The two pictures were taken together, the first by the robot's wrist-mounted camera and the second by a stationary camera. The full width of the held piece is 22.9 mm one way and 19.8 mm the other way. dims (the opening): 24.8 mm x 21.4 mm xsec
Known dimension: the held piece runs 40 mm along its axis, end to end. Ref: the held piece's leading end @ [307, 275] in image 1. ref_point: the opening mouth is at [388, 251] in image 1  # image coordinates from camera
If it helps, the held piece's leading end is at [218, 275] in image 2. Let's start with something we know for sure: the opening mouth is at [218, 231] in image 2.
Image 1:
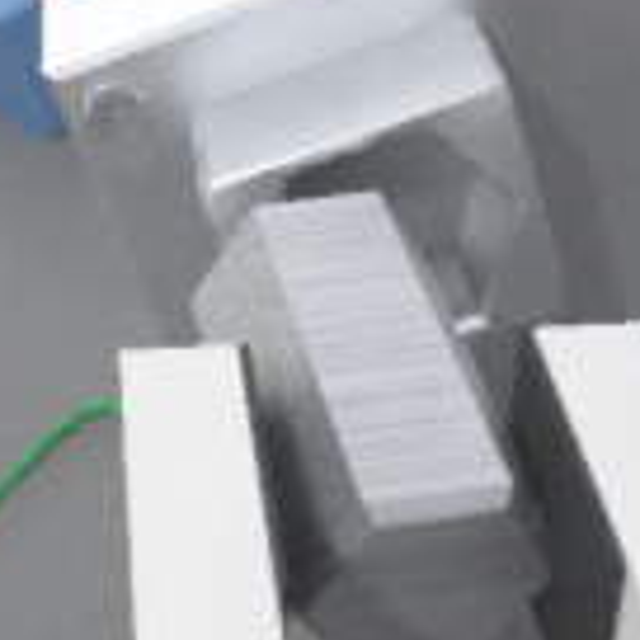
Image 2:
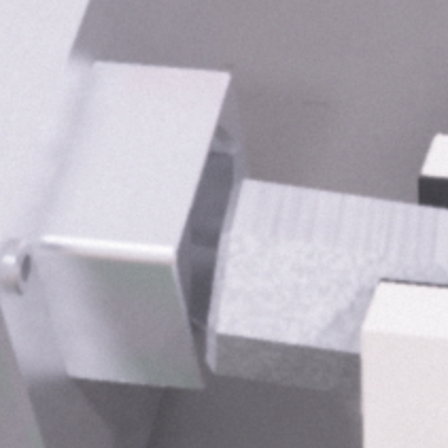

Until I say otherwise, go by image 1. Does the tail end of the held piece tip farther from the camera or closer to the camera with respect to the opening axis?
Farther
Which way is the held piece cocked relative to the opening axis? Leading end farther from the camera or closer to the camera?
Closer
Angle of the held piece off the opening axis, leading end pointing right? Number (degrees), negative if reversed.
-5
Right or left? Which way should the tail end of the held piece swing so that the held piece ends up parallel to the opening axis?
Left
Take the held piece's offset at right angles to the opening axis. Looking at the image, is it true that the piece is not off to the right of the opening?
Yes
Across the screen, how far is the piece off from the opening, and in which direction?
7.9 mm to the left
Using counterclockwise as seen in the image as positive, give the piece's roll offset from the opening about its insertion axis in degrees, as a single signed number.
-19
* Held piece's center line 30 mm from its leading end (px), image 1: [396, 505]
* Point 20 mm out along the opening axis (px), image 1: [424, 369]
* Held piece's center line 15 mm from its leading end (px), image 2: [346, 294]
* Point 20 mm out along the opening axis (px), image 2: [383, 247]
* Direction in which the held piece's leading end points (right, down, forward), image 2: [-0.99, -0.15, -0.03]
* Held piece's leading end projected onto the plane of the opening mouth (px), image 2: [201, 273]
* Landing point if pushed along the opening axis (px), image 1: [304, 264]
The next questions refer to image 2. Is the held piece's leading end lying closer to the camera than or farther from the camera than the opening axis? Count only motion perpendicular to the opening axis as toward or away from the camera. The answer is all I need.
Closer
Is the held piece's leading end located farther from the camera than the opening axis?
No
